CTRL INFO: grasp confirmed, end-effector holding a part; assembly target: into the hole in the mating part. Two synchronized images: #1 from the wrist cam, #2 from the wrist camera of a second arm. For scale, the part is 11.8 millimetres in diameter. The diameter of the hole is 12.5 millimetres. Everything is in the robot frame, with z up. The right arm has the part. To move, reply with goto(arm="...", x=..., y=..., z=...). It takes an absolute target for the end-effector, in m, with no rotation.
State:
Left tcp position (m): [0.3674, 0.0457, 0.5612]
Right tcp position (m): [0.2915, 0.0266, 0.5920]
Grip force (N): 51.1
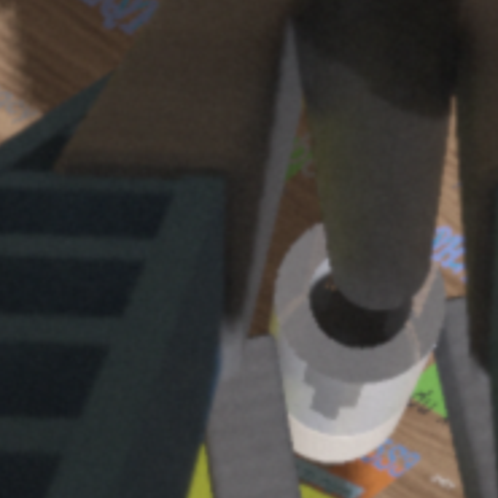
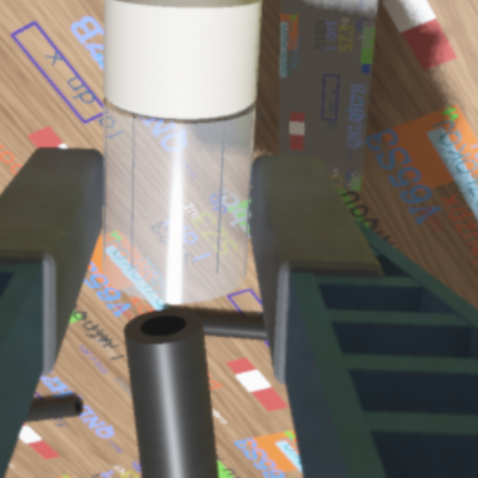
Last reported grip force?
51.1 N
